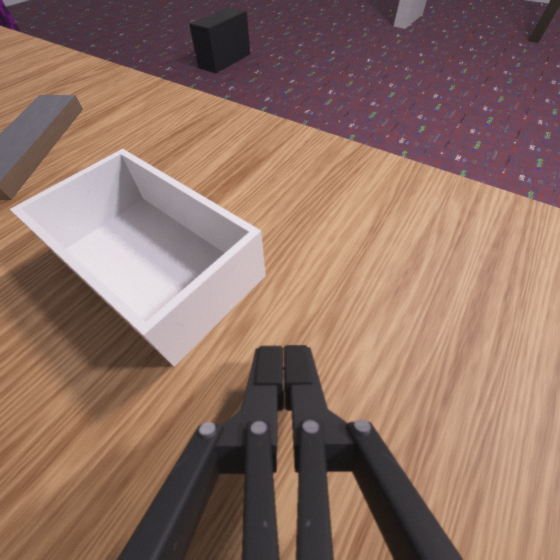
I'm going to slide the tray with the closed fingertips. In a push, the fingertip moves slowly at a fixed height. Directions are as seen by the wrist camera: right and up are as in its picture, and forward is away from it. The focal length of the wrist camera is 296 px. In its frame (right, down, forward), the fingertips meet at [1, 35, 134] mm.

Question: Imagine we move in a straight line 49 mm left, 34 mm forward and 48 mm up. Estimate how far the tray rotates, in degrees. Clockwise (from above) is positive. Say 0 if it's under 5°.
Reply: -7
